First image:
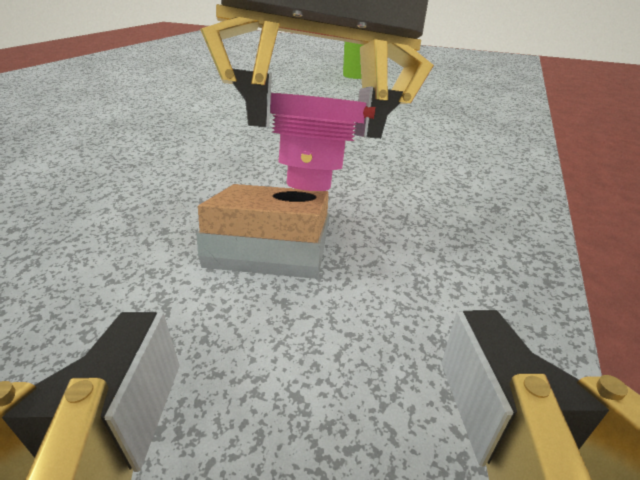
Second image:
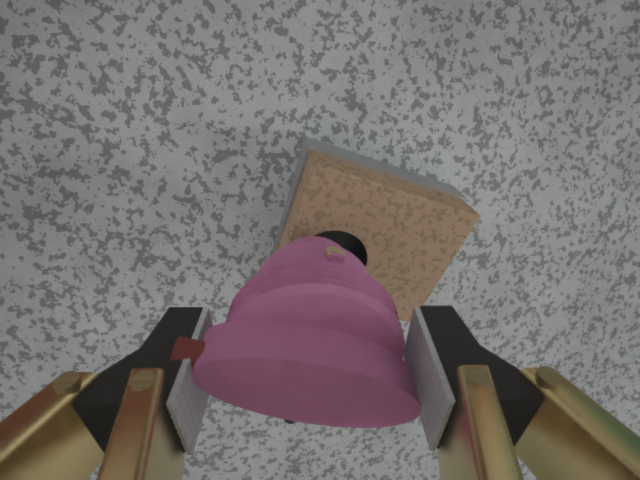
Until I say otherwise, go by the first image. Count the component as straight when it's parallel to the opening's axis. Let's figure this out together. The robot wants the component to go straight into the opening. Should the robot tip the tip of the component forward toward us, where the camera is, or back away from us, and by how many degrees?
Back away from us, 3 degrees.

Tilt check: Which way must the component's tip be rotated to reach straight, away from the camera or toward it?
The tip must be rotated 3° away from the camera.

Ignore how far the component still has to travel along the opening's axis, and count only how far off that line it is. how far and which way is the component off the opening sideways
8.6 mm right

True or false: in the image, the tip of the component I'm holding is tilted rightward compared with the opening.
False

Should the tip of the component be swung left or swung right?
It should be swung right.

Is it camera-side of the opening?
Yes.
